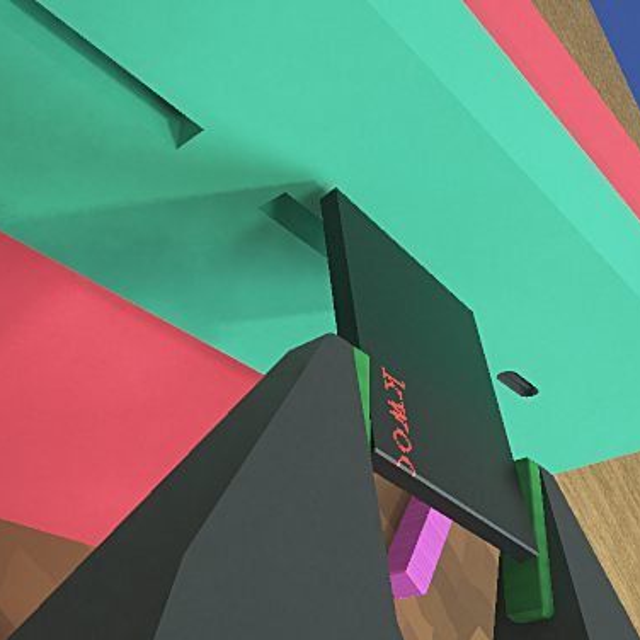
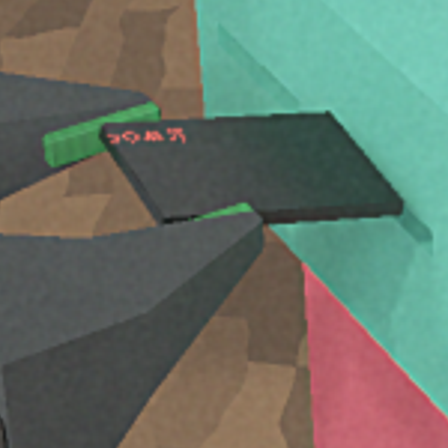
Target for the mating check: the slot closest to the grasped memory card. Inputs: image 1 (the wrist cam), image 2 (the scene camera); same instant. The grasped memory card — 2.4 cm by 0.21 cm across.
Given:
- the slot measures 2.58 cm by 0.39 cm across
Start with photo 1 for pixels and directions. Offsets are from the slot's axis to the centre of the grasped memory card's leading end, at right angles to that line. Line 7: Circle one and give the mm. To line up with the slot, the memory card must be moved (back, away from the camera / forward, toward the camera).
Back, away from the camera, 3.5 mm

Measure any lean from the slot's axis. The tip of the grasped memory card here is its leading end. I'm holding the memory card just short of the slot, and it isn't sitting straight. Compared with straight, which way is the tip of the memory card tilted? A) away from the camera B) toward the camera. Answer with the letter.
A

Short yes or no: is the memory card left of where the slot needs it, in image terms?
No

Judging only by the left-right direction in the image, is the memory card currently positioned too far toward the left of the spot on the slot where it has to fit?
No

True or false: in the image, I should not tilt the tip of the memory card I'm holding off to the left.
True

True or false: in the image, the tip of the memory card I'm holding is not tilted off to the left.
False
